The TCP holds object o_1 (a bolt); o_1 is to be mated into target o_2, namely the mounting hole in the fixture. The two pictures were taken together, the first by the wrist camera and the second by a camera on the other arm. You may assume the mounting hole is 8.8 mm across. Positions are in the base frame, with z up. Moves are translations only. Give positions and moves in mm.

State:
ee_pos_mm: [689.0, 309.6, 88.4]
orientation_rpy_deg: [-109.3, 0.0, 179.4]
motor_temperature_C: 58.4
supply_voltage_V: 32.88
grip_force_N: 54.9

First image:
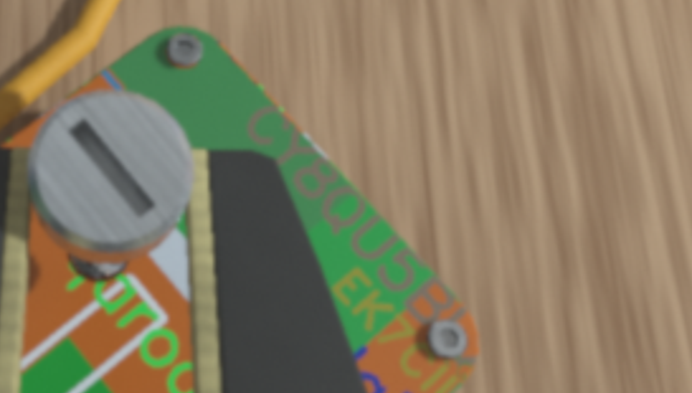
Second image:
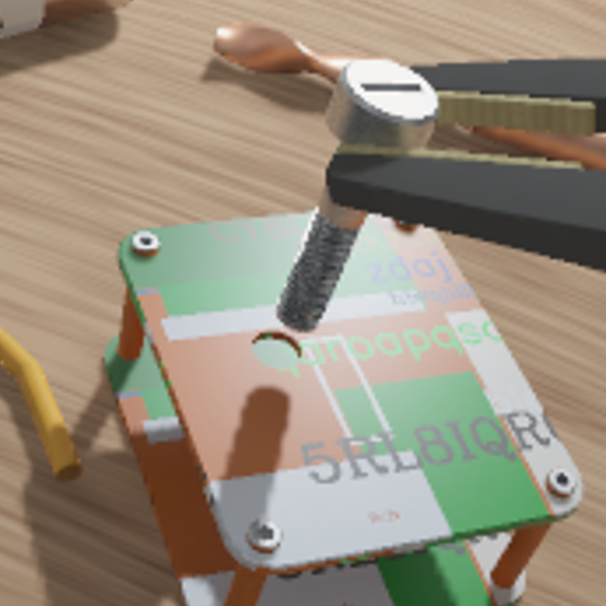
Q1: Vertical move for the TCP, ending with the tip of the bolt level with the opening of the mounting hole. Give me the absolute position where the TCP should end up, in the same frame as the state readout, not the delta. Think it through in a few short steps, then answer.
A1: Now at [689.0, 309.6, 88.4]
Move by [0.0, 0.0, -9.0]
x: 689.0 + 0.0 = 689.0
y: 309.6 + 0.0 = 309.6
z: 88.4 - 9.0 = 79.4
Answer: [689.0, 309.6, 79.4]
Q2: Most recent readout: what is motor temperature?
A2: 58.4 C
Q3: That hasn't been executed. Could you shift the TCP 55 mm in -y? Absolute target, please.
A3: [689.0, 254.6, 88.4]
